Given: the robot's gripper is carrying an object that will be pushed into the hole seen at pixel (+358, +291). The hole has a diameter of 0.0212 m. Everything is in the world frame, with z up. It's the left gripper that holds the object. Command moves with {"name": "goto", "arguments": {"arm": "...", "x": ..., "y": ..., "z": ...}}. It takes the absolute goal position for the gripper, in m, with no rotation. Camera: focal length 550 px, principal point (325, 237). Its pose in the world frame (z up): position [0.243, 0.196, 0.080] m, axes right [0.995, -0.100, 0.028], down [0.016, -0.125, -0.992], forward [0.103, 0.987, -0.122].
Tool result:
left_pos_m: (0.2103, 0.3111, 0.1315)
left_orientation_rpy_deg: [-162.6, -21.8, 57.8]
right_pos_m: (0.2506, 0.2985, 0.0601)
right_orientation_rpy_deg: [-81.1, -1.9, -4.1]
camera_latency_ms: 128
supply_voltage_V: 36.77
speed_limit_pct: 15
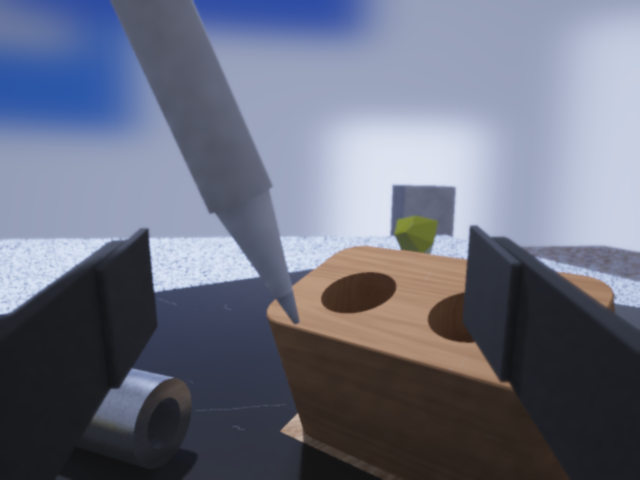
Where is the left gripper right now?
(0.2103, 0.3111, 0.1315)
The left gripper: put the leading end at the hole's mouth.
{"name": "goto", "arguments": {"arm": "left", "x": 0.2285, "y": 0.3388, "z": 0.1324}}
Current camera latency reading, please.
128 ms
